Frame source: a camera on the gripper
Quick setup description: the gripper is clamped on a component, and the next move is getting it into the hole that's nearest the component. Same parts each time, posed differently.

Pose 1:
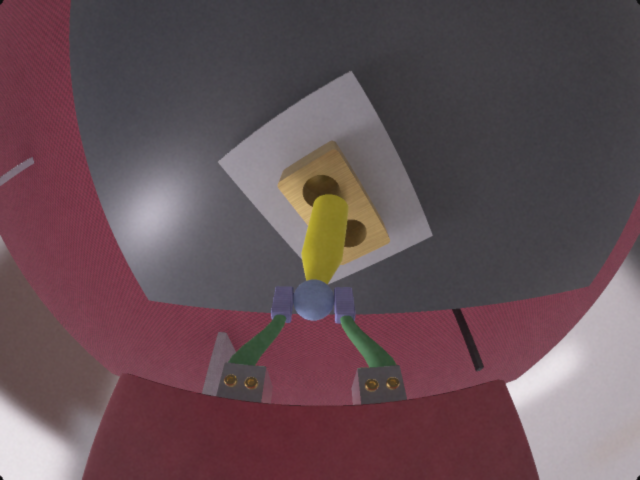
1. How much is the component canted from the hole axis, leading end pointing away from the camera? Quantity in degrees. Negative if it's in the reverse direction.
-15.8
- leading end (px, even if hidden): [331, 207]
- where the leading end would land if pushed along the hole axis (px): [330, 202]

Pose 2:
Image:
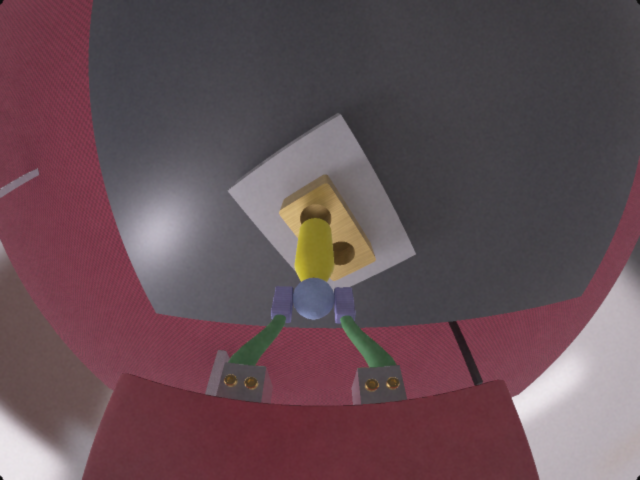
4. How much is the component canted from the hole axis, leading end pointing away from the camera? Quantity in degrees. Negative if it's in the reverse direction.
0.0
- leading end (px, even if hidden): [315, 232]
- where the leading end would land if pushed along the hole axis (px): [315, 218]
